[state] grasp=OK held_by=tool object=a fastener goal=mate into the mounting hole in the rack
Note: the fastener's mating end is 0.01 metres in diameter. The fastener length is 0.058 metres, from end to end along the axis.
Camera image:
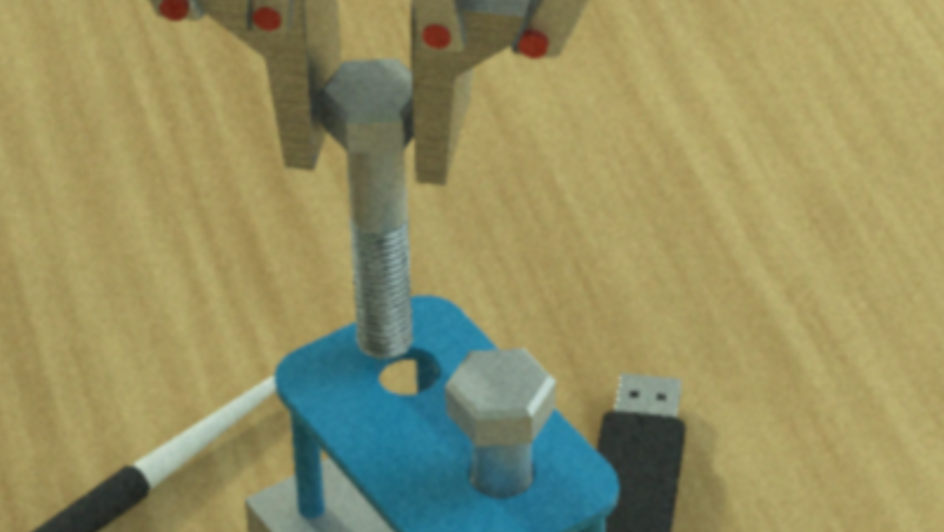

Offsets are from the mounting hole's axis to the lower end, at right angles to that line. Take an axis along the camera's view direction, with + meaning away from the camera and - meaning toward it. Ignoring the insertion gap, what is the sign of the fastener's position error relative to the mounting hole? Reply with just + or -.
+
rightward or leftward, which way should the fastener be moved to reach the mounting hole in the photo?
rightward
